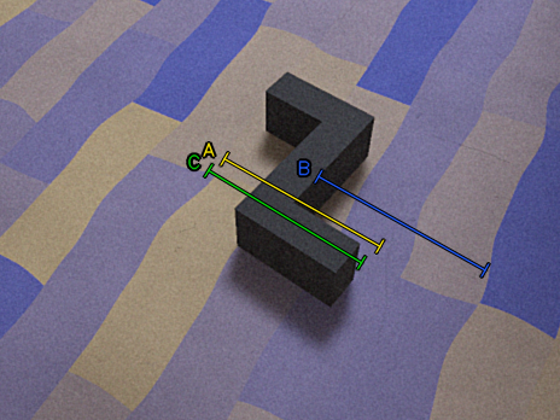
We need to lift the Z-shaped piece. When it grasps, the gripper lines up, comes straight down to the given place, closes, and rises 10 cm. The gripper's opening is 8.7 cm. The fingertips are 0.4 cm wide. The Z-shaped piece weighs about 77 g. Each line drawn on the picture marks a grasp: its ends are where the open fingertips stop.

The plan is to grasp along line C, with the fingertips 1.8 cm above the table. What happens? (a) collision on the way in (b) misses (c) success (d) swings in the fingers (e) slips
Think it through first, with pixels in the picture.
Open fingertips: (208, 170) and (361, 262)
Way in: clear.
The fingers overlap it by 1.1 cm from their tips.
Width at the pads: 5.4 cm
Once gripped, the pads press on it head-on.
Weight: about 77 g
Center of mass: (307, 180), 3.3 cm horizontally from the middle of where it's gripped
The pads can hold that.
Answer: c
